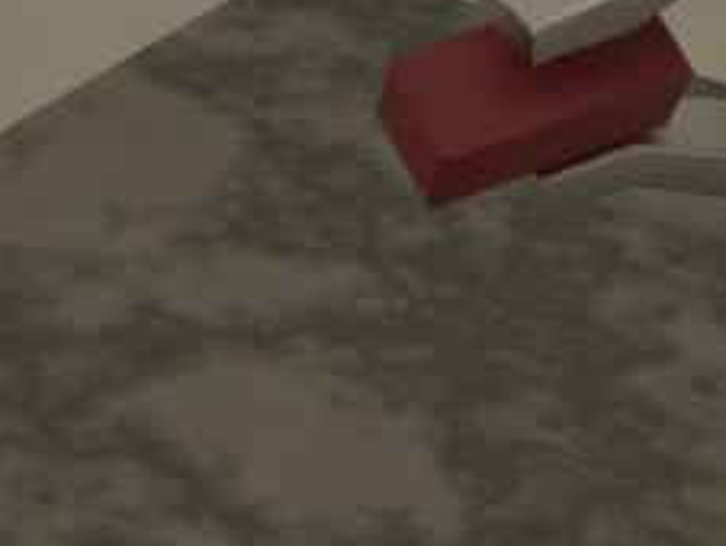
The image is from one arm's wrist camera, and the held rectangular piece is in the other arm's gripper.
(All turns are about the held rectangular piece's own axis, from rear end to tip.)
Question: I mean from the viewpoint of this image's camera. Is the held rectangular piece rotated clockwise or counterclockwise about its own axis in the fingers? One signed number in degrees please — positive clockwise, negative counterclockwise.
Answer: 27
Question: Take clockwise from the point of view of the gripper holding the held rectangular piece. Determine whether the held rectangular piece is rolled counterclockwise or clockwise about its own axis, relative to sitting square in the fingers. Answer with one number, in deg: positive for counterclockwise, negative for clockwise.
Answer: 27
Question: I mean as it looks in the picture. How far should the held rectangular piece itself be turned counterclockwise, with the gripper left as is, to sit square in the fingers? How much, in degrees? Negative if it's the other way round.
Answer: 27
